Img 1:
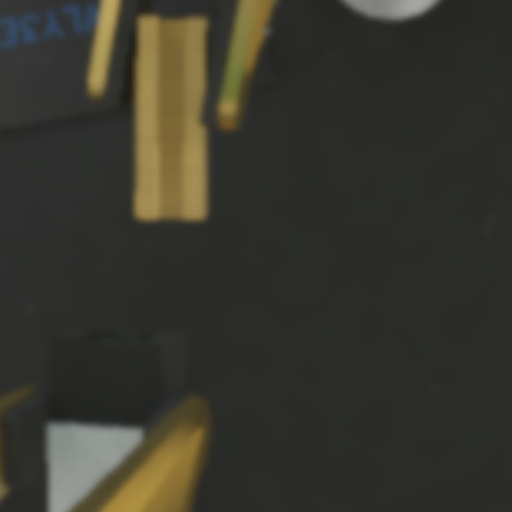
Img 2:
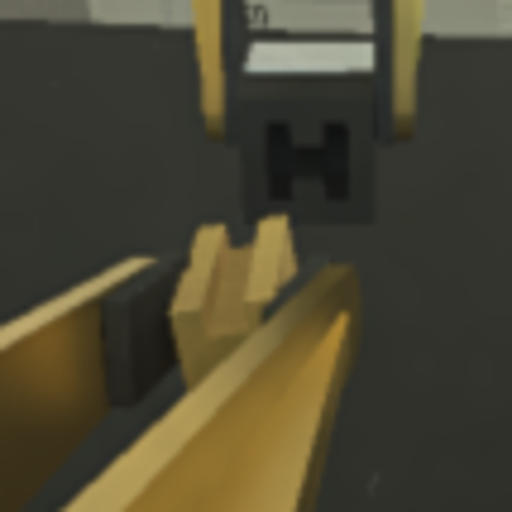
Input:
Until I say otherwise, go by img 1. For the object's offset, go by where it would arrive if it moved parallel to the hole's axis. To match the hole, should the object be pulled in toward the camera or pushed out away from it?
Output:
Pulled in
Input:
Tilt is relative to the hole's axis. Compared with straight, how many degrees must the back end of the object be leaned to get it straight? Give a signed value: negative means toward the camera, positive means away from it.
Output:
+6°
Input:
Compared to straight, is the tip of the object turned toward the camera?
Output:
No
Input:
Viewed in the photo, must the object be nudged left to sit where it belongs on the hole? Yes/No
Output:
Yes
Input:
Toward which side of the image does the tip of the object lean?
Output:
Right
